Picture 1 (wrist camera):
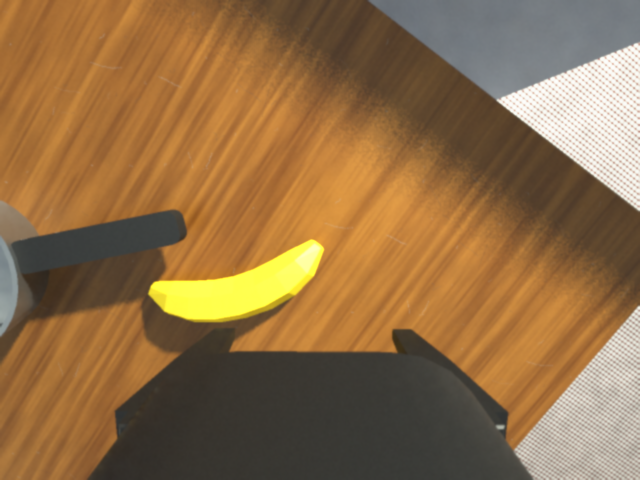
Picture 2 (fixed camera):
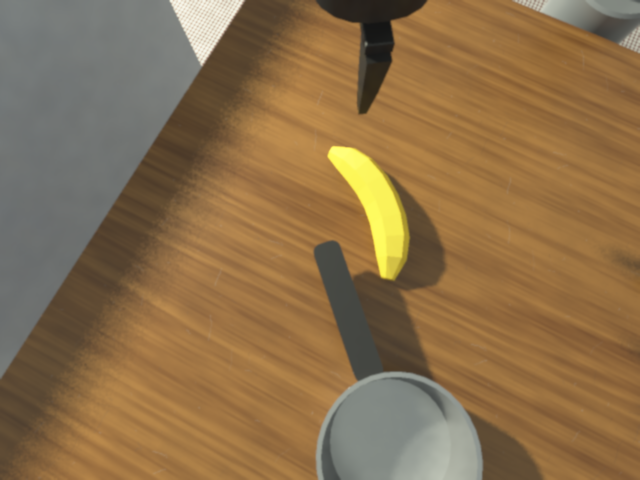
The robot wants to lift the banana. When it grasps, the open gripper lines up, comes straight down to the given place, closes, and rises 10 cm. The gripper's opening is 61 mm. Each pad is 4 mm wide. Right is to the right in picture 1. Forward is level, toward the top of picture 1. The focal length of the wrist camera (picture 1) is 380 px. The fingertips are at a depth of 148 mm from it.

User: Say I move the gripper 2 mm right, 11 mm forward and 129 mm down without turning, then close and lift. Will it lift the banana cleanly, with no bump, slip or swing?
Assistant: No.
